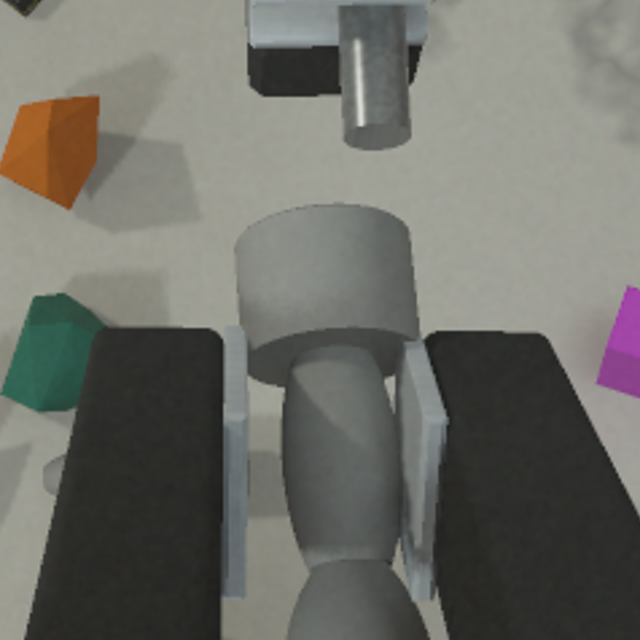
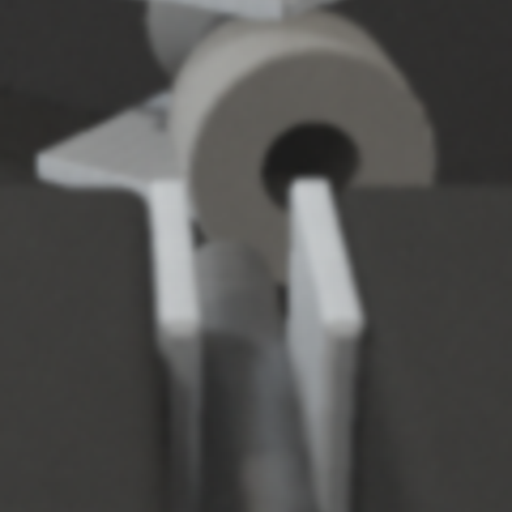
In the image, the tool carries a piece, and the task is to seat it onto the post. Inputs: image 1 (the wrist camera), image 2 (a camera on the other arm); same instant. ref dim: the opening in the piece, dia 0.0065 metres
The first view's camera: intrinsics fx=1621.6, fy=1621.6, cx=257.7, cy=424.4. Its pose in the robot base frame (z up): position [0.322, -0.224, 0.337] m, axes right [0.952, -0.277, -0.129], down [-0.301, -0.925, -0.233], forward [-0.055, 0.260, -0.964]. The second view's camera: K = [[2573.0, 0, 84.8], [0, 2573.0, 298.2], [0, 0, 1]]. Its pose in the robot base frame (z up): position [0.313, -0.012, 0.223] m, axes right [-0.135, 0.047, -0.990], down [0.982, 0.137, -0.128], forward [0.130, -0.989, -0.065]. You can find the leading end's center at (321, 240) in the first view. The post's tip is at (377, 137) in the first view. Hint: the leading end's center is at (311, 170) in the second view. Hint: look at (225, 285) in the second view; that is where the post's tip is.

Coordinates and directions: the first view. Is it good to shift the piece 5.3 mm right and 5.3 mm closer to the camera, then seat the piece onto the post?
No. Tilt the piece's back end 2.6° left and 4.2° farther from the camera, pivoting on its leading end. Then make that move, and push it straight on.
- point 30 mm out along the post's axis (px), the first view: (393, 473)
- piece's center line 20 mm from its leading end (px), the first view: (340, 453)
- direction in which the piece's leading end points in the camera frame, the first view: [-0.07, -0.95, 0.30]
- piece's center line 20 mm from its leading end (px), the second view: (266, 86)
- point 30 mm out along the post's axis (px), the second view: (204, 128)
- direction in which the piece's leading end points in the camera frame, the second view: [0.08, 0.34, -0.94]
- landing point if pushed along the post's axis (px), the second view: (321, 211)
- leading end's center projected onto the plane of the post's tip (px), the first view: (318, 163)
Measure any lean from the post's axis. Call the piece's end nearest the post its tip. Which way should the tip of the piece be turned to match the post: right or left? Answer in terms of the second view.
Left
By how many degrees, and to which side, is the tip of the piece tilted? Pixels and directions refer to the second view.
4.8° to the right
